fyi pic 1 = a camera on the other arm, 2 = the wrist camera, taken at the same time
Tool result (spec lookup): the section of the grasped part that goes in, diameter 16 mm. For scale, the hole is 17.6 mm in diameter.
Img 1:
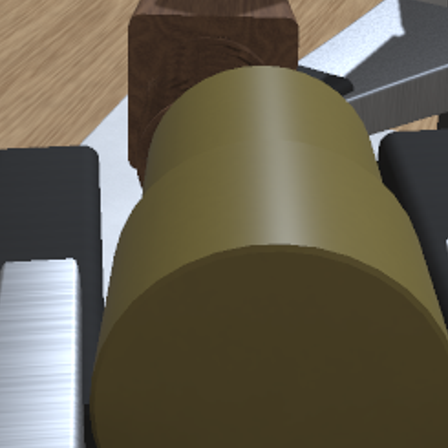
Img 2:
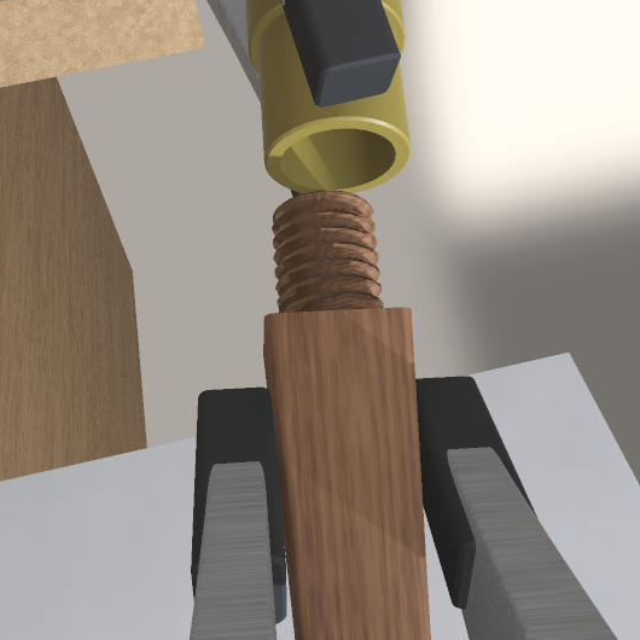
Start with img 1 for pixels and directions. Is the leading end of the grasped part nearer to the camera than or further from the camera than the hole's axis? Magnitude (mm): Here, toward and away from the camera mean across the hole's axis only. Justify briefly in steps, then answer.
Img 1: leading end at [209, 166], hole at [260, 170]
Img 2: leading end at [322, 213], hole at [338, 161]
Let g be the gap along the axis, d the offset away from img 1's camera, and s the offset to the right in img 1
s ≈ -5.1 mm
In img 1 it looks 0.8 mm out along the axis: 0.43 g - 0.9 d - 0.05 s = 0.8
In img 2 it looks 7.6 mm out along the axis: 0.86 g - 0.1 d - 0.5 s = 7.6
Solving: g = 6.1 mm, d = 2.3 mm
So: further, 2.3 mm
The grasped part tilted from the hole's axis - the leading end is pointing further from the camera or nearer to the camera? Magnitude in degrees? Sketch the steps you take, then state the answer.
Leading end at [209, 166]
50 mm back along its center line: [214, 17]
If it were straight, that would be at [214, 17]
The difference has a component of 0.0 px further from the camera
At about 6.62 px/mm, that's 0.0 / 6.62 = 0.0 mm
Its tail end leans asin(0.0 / 50) = 0° that way
So: 0°
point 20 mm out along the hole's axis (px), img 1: [255, 95]
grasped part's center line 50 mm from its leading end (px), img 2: [351, 551]
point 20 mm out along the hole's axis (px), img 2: [349, 283]
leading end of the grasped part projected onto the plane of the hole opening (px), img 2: [319, 178]
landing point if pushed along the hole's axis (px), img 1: [208, 192]
